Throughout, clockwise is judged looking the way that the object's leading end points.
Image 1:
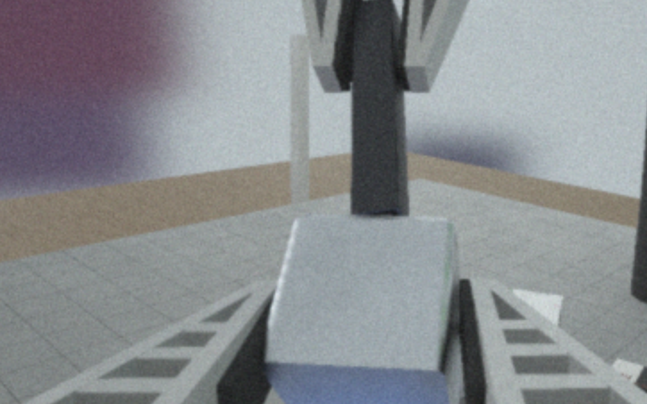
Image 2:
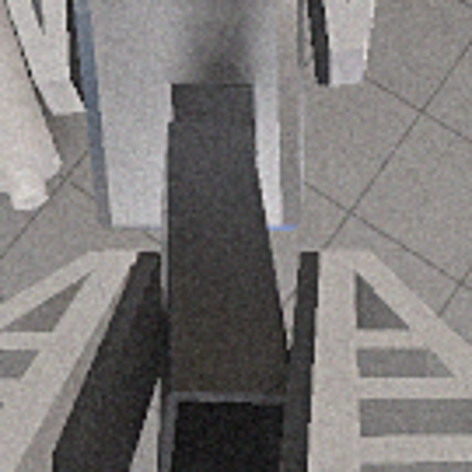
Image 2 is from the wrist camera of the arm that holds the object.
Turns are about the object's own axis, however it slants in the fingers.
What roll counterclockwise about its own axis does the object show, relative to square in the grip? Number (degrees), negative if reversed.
-8
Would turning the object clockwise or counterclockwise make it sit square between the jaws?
Counterclockwise
